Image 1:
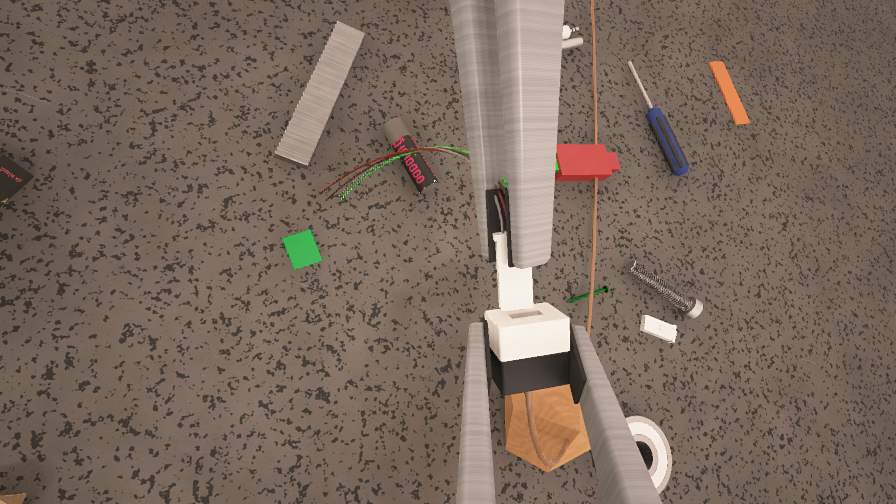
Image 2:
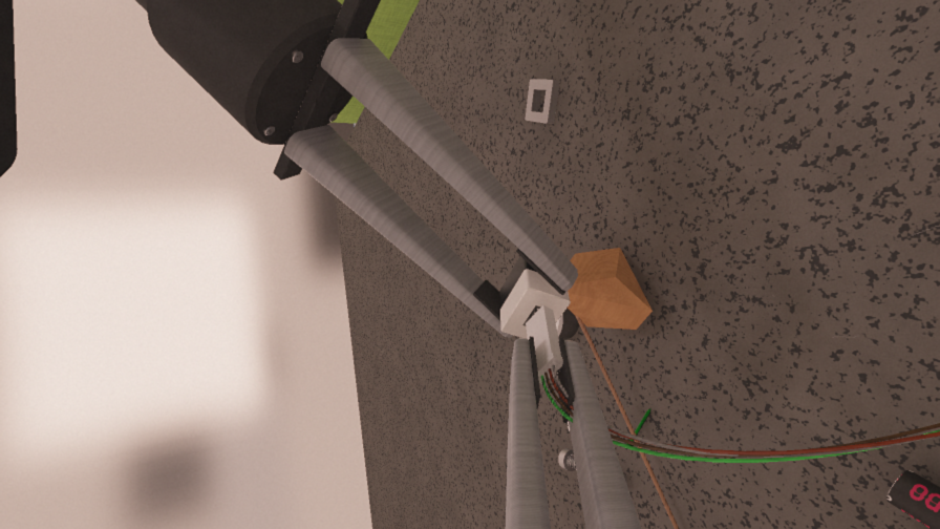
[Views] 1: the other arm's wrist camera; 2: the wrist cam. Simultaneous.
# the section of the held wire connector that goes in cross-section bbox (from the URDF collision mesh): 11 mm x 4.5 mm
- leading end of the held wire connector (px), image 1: [516, 308]
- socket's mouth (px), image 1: [525, 314]
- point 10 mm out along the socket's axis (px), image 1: [524, 286]
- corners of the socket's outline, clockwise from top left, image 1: [507, 314], [538, 309], [543, 314], [512, 318]
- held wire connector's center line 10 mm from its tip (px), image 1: [514, 279]
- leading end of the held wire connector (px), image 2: [539, 316]
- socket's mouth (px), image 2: [534, 317]
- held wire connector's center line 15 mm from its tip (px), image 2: [543, 345]
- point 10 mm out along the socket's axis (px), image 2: [537, 336]
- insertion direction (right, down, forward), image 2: [0.02, -0.60, 0.80]
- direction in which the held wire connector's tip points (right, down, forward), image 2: [0.02, -0.59, 0.81]
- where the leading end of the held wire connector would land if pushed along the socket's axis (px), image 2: [538, 311]
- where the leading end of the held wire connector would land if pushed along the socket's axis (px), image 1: [516, 315]
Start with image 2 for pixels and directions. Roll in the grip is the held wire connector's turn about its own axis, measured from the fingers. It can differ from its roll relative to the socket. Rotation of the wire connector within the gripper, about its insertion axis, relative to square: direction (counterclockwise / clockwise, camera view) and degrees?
clockwise, 29°
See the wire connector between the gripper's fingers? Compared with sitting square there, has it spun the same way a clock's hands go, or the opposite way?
It has spun the same way as a clock's hands, by 29°.
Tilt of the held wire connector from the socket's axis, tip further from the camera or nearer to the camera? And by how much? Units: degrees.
0°
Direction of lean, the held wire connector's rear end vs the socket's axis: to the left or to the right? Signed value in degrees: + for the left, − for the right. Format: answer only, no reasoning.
0
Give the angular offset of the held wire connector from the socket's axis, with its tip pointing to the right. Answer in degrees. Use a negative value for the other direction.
0
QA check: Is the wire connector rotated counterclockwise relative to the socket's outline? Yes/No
No
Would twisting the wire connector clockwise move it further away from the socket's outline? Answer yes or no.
Yes
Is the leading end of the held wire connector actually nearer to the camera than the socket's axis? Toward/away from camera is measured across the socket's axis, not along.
yes
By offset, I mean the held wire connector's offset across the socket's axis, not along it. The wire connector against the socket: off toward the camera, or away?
toward the camera
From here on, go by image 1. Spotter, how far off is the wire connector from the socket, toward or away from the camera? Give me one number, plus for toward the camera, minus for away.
+1.3 mm
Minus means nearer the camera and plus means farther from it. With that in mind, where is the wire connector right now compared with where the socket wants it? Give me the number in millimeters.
-1.3 mm
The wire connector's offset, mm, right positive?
-3.1 mm
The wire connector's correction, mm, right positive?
3.1 mm
